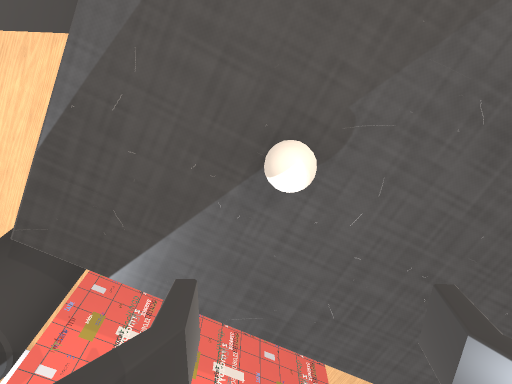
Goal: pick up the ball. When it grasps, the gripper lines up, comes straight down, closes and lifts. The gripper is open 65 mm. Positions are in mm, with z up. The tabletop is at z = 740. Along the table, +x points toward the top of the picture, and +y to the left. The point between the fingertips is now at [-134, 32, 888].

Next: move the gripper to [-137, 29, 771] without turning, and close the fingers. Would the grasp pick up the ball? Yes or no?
No

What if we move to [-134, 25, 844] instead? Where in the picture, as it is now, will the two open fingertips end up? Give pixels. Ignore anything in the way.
[234, 233] and [396, 237]

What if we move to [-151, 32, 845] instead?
[217, 271] and [373, 274]

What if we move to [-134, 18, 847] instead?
[251, 238] and [417, 242]

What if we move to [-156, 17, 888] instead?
[253, 367] and [462, 371]

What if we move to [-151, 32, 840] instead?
[218, 263] and [369, 266]

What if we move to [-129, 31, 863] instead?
[214, 246] and [401, 250]

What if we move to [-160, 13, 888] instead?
[267, 375] and [473, 379]
